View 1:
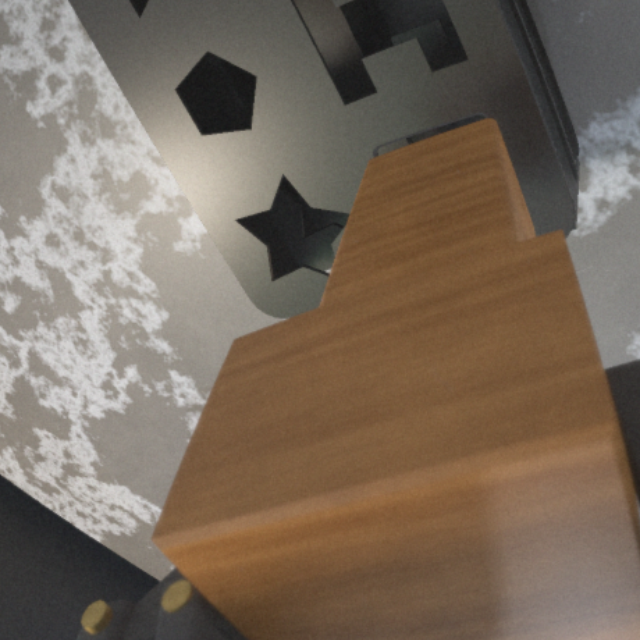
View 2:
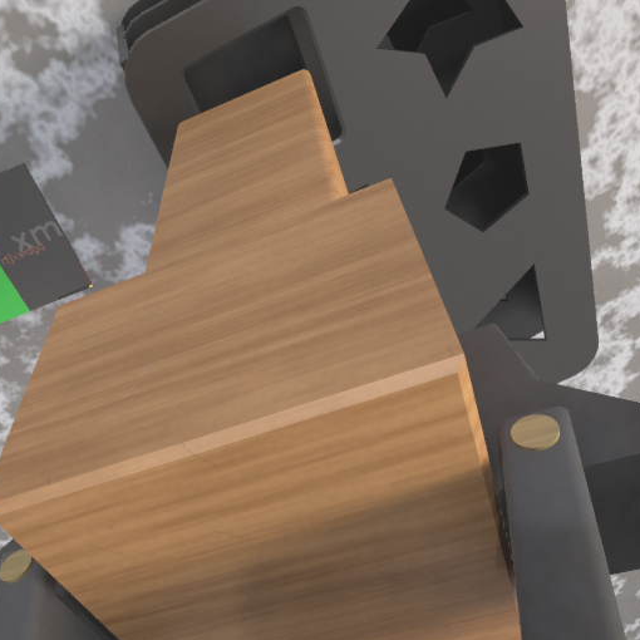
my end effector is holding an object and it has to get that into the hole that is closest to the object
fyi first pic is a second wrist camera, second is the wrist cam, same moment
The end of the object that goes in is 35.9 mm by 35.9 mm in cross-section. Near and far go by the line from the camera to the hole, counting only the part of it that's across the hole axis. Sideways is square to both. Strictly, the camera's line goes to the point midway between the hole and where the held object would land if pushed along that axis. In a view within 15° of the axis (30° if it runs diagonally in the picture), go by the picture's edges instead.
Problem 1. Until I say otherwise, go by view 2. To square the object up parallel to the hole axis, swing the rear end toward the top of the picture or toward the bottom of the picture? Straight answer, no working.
up

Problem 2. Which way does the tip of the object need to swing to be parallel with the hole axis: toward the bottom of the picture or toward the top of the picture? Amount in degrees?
3° down

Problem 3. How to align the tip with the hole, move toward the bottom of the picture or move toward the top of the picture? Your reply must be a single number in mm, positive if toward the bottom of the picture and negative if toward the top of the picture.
-7.8

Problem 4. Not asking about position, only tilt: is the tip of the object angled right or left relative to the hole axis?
right

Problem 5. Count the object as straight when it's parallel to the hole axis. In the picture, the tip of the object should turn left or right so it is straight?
left

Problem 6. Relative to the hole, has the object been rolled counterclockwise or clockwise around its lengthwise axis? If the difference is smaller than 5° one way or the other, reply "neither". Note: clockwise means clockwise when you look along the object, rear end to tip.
neither

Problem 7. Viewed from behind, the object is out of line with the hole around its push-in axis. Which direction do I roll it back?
Counterclockwise
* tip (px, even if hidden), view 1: [452, 194]
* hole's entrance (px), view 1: [450, 183]
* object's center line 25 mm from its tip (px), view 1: [452, 231]
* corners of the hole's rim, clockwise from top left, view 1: [373, 150], [483, 113], [525, 218], [420, 247]
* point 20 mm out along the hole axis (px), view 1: [437, 209]
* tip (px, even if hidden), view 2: [266, 162]
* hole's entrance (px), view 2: [267, 106]
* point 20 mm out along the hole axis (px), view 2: [281, 124]
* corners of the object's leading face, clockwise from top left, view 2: [181, 126], [304, 72], [344, 197], [234, 239]
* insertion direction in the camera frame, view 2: [-0.20, -0.63, 0.75]
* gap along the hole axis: 25.8 mm
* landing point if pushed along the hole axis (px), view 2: [250, 135]
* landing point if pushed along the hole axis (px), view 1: [467, 161]
